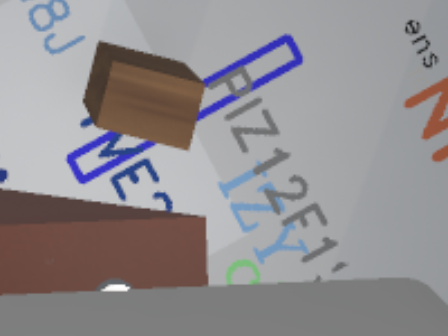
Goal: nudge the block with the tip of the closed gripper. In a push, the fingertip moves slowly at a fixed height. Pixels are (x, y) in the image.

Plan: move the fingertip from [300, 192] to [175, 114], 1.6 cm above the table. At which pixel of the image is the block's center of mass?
[141, 93]

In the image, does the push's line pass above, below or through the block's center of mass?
Through it

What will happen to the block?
It slides along with almost no turn.
